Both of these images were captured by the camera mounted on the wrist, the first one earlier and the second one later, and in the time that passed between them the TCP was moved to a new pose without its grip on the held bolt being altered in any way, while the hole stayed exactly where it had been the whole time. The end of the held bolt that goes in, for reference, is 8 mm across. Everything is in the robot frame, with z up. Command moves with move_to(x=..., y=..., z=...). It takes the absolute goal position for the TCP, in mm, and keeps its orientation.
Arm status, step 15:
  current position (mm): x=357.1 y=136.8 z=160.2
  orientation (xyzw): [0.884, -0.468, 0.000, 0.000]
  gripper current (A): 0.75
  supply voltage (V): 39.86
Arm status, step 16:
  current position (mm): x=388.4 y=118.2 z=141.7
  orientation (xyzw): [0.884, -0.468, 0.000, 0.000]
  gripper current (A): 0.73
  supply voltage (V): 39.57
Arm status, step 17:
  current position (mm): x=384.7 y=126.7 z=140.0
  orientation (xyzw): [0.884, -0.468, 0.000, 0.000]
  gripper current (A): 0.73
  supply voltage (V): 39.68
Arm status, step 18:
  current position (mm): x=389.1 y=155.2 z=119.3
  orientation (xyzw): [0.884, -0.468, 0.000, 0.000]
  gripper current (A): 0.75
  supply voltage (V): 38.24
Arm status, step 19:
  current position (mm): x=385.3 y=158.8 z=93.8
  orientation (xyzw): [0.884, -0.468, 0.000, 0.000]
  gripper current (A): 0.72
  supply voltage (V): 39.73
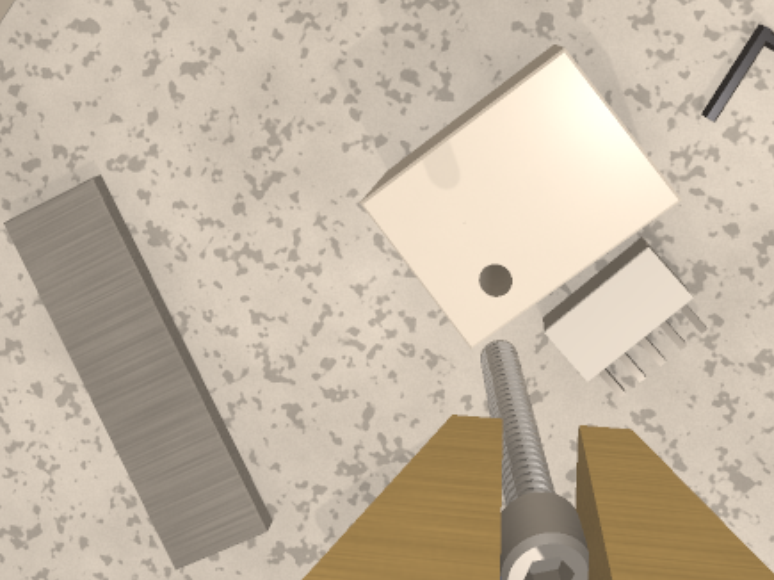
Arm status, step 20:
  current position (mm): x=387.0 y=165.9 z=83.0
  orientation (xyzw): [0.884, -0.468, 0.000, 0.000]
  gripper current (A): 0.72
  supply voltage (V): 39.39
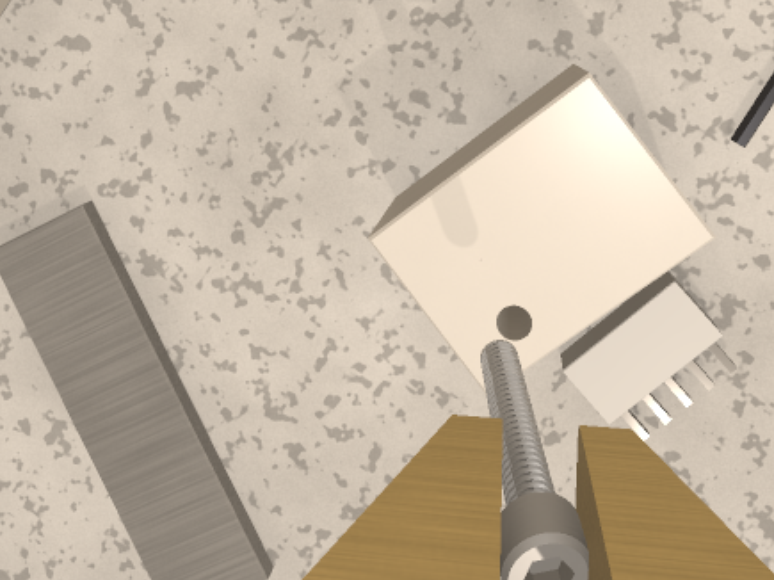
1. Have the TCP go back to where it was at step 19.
move_to(x=385.3, y=158.8, z=93.8)

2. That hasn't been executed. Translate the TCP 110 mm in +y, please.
move_to(x=387.0, y=275.9, z=83.0)
